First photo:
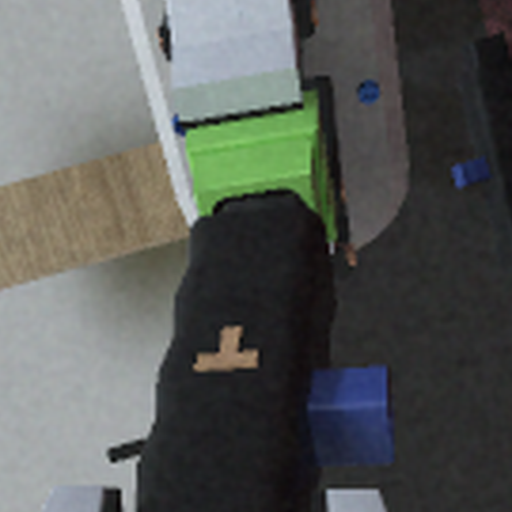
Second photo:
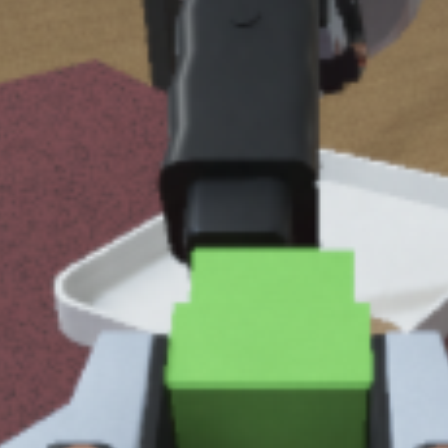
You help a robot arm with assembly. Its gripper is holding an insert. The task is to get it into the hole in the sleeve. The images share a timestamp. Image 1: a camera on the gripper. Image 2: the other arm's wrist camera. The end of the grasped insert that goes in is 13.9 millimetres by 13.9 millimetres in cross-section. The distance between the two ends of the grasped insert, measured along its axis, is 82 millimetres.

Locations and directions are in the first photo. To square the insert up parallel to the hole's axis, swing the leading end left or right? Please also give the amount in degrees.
4 degrees left
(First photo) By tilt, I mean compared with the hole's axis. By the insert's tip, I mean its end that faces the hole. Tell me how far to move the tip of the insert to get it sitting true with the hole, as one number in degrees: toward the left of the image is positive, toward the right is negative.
4°
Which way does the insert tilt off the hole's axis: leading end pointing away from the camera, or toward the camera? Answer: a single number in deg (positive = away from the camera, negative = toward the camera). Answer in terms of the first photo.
-1
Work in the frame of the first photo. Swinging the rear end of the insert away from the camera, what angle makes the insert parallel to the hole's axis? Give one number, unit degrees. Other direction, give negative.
-1
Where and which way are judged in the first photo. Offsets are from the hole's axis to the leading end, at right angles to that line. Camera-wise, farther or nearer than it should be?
Nearer
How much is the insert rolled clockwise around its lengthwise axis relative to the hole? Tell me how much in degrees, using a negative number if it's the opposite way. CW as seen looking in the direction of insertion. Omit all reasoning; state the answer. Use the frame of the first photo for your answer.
+2
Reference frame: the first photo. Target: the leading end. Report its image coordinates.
(269, 235)
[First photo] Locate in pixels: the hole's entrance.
(262, 232)
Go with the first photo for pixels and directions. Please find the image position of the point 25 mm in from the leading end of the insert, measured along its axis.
(255, 336)
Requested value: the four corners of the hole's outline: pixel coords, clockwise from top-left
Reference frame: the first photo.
(211, 201), (297, 187), (312, 261), (230, 274)
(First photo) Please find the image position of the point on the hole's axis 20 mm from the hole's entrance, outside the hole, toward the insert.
(261, 305)
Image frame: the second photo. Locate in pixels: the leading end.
(238, 267)
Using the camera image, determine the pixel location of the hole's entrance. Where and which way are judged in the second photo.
(276, 304)
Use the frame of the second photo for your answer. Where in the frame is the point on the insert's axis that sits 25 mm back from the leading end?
(245, 140)
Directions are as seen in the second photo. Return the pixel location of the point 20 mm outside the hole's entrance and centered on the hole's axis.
(279, 202)
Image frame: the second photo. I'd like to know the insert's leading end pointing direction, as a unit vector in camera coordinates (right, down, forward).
[0.00, 0.81, -0.59]
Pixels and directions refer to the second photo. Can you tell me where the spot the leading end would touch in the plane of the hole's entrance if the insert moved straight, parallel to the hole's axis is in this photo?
(235, 317)
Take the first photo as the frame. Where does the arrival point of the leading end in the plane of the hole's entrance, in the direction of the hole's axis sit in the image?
(270, 202)
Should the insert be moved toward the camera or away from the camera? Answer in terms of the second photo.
toward the camera
